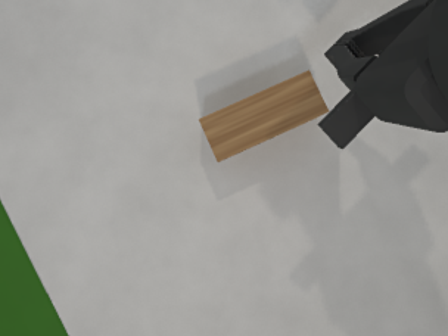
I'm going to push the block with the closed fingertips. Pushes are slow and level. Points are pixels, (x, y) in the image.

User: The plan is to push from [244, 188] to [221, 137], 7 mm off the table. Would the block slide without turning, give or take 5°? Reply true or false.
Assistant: false

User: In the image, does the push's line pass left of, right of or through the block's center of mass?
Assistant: Left of it

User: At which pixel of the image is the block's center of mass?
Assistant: [261, 118]

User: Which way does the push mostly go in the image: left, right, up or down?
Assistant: up
